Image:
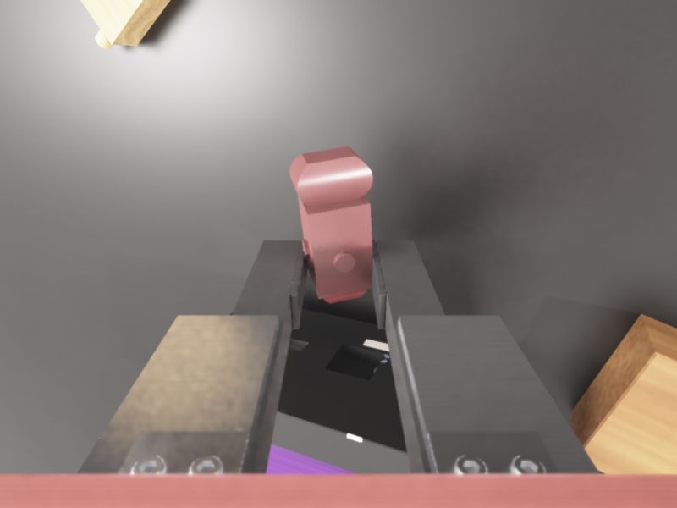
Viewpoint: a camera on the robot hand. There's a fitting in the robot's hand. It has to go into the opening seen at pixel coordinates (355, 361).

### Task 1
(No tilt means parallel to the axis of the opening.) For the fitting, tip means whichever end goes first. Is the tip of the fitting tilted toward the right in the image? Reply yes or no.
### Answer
yes
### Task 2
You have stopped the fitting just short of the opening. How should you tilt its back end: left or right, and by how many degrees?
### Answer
Right, 4°
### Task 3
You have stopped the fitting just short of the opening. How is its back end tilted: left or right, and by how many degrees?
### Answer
Left, 4°
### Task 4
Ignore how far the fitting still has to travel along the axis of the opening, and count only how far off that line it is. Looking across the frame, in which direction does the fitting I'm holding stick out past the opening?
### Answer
To the left.
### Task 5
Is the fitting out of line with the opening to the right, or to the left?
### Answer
left
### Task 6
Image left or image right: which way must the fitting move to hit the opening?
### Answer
Image right
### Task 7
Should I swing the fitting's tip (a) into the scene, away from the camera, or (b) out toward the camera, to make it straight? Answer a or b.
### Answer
b
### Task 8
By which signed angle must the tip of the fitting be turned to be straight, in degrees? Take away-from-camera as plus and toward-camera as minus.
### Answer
-10°
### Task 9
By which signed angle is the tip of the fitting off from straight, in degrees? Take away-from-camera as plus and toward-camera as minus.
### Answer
+10°
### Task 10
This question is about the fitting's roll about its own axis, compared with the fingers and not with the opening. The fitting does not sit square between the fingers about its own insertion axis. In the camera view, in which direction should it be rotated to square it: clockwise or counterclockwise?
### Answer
Clockwise
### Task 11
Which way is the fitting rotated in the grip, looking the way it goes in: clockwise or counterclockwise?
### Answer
counterclockwise
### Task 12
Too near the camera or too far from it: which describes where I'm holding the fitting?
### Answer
Too far from it.
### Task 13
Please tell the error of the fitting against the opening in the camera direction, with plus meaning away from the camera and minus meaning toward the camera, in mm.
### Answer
+11.3 mm
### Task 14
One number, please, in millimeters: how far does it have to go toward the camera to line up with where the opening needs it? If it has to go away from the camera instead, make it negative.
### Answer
+11.3 mm
